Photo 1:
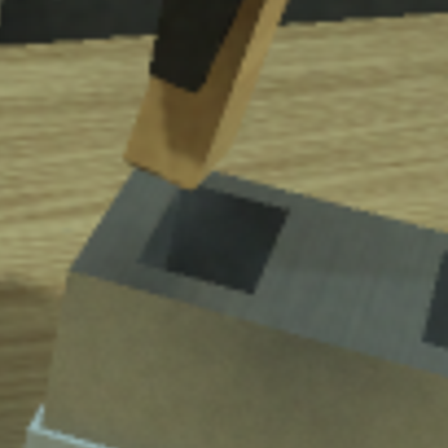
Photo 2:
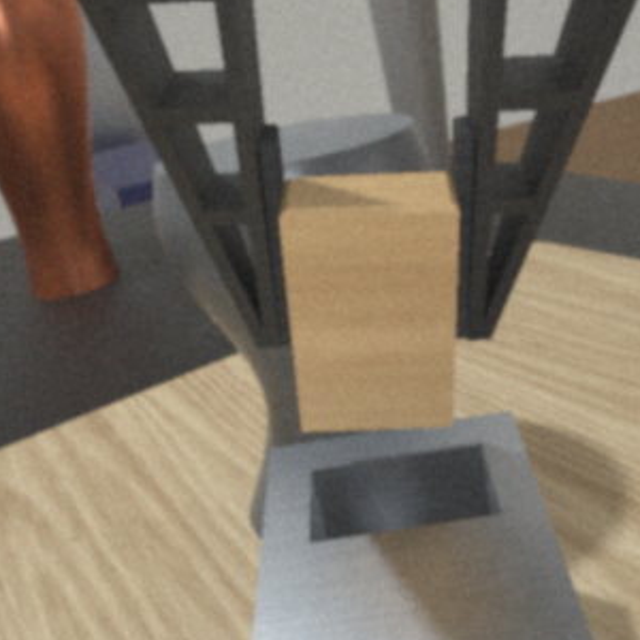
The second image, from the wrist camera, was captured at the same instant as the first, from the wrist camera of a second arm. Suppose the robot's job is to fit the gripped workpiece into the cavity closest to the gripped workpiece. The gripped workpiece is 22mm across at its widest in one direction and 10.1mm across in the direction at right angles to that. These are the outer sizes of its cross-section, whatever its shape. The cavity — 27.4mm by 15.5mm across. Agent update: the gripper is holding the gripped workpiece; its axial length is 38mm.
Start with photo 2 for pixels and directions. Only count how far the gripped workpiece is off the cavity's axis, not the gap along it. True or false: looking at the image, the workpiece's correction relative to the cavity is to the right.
True

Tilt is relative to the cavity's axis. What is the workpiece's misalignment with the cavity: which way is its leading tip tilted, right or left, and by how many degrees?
Left, 7 degrees

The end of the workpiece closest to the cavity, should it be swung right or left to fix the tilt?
It should be swung right.

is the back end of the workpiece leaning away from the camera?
no

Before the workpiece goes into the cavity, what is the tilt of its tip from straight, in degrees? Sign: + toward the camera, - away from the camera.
-8°

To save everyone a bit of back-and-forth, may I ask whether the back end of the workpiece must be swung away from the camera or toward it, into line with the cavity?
Away

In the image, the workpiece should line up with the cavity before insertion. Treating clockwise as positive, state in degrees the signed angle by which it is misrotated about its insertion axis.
+3°

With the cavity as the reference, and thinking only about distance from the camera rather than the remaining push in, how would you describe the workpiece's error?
Further from the camera than the target
